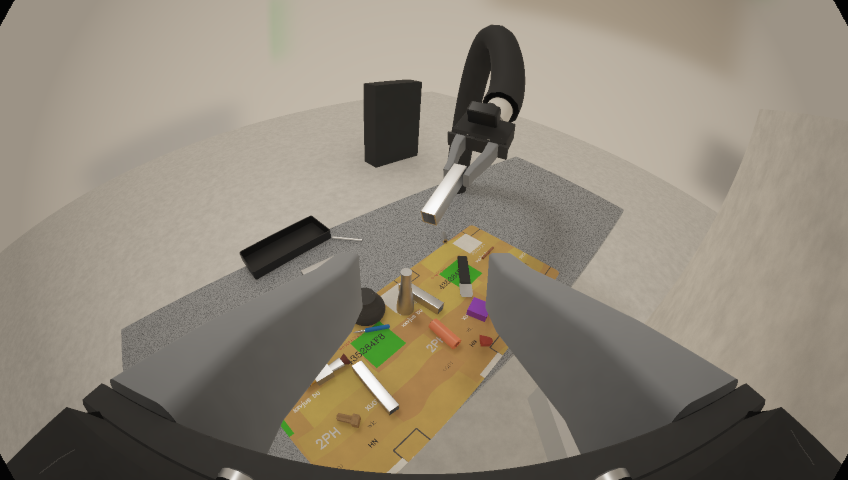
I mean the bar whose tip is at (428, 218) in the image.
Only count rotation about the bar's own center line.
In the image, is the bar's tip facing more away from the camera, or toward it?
toward
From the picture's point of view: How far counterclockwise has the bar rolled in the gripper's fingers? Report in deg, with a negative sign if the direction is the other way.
5
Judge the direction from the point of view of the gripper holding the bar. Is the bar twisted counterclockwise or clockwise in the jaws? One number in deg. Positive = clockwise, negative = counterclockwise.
5
